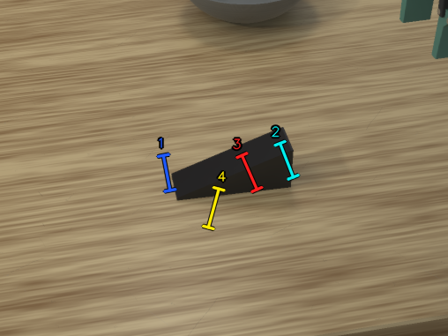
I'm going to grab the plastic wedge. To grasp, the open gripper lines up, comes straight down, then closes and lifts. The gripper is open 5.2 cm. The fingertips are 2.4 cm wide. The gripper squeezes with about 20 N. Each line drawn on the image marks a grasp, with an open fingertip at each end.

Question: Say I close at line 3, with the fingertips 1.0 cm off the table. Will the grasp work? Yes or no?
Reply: Yes
